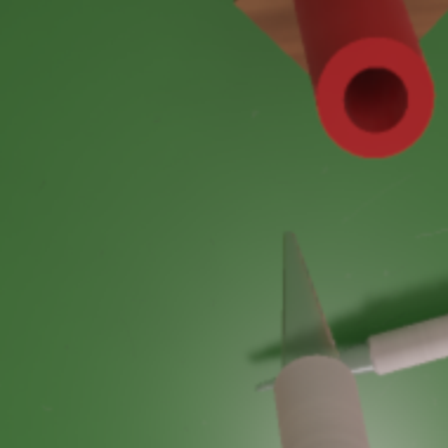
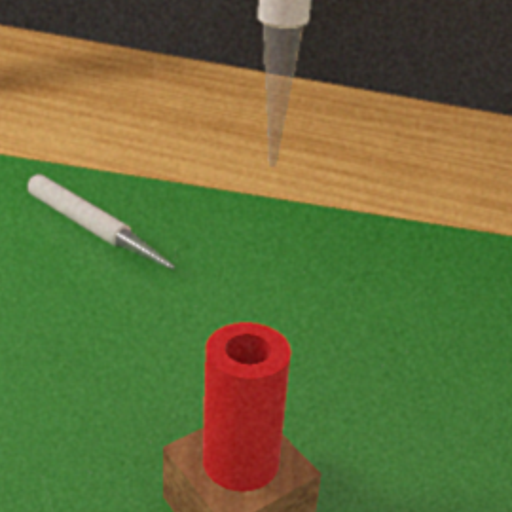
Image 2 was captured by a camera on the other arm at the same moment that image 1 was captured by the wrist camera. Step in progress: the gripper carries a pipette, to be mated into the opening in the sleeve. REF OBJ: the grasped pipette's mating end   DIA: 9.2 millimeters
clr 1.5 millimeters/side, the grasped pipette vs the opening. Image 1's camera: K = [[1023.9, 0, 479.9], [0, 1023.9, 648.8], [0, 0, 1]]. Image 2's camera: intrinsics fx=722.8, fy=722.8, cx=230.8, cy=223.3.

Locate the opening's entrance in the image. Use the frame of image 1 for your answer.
[376, 100]
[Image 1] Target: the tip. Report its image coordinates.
[289, 235]
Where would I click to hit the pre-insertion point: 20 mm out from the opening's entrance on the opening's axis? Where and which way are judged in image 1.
[392, 157]
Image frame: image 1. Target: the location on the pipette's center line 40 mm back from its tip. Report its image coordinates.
[317, 402]
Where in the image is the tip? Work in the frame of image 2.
[272, 165]
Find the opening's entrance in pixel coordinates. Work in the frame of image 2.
[248, 348]
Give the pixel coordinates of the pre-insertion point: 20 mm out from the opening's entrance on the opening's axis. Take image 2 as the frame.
[252, 286]
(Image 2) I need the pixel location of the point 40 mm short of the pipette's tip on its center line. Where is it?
[284, 6]
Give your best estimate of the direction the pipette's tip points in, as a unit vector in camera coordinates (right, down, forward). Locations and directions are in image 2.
[-0.04, 0.86, 0.50]
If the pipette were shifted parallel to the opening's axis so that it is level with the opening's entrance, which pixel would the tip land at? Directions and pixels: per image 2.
[262, 303]
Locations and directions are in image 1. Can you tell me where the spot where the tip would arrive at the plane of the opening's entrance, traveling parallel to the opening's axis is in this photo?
[265, 99]
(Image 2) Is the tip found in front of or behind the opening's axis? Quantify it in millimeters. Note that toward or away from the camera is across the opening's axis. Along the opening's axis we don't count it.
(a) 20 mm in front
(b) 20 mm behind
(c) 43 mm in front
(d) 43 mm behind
b
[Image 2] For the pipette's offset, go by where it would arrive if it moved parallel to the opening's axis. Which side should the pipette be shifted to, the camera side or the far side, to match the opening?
The camera side, 20 mm.
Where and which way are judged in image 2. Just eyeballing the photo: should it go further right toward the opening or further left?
It should go further left.
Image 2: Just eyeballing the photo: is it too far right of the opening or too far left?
It's too far right.
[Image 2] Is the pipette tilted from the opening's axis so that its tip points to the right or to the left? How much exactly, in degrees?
0°
